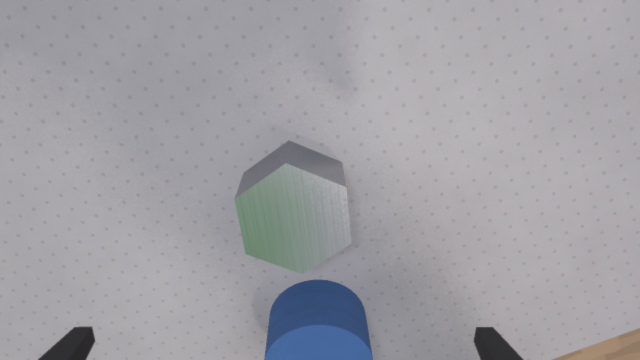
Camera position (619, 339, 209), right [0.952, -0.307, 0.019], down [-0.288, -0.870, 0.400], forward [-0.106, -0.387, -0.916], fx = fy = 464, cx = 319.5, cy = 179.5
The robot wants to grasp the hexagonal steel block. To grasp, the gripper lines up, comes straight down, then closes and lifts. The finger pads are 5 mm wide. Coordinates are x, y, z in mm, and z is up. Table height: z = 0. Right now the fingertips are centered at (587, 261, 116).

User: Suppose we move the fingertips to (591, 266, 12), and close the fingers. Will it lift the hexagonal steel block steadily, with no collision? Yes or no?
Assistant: No

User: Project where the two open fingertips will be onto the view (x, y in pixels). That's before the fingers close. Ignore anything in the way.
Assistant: (193, 161) and (406, 163)
